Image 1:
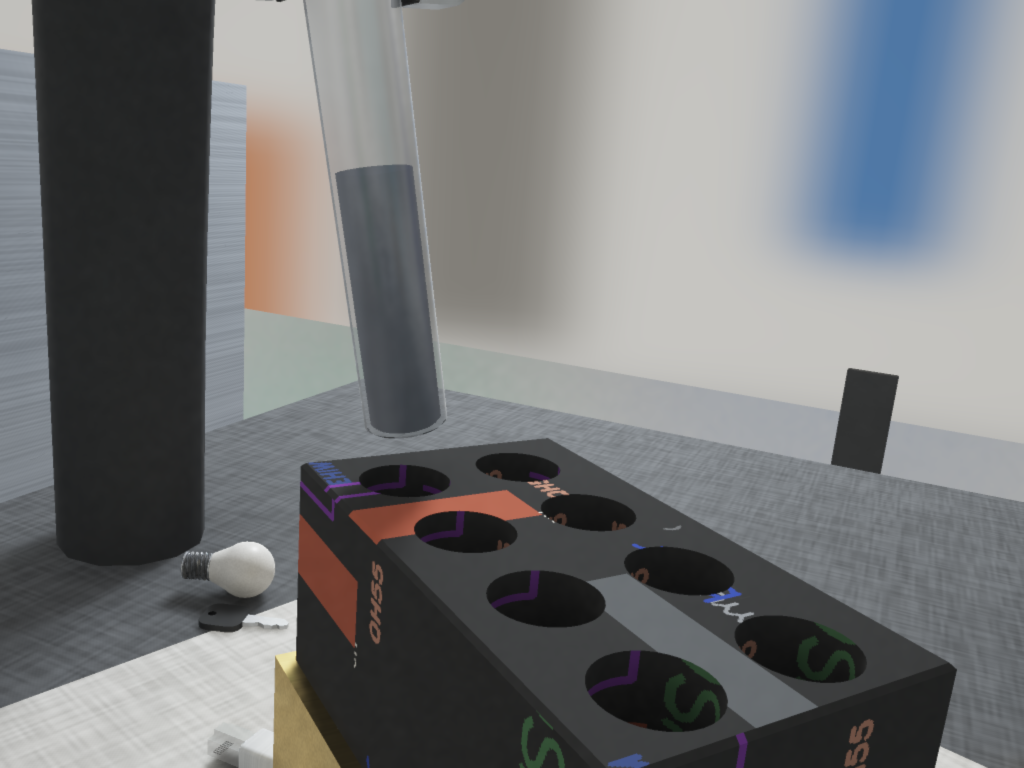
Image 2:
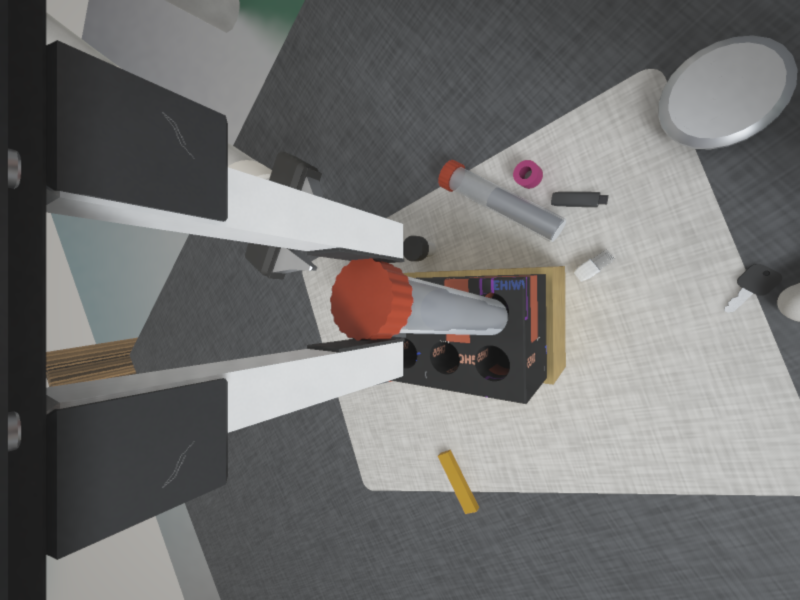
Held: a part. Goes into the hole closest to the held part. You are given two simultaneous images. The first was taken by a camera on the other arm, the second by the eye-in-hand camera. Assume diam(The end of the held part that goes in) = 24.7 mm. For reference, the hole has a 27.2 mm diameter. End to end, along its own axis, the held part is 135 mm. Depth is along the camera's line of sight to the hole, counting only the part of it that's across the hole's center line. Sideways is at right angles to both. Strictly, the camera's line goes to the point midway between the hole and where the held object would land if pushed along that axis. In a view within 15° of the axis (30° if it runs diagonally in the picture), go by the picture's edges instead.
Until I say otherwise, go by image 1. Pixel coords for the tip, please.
[406, 423]
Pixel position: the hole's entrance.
[405, 480]
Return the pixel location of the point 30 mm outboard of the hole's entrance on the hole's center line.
[410, 382]
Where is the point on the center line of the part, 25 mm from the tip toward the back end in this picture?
[396, 344]
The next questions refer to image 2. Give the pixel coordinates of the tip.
[490, 316]
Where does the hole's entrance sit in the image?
[490, 310]
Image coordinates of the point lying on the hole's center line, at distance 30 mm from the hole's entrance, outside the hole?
[474, 316]
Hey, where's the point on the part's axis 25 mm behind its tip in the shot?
[476, 314]
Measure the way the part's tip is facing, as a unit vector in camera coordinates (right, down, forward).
[0.57, 0.09, 0.82]
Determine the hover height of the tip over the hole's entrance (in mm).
15.8
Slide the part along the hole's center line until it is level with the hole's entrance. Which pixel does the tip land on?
[497, 313]
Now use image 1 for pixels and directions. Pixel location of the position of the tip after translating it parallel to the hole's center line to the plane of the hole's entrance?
[403, 473]
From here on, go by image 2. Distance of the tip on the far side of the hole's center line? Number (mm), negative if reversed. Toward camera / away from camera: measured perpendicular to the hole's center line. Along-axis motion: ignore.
-4.4
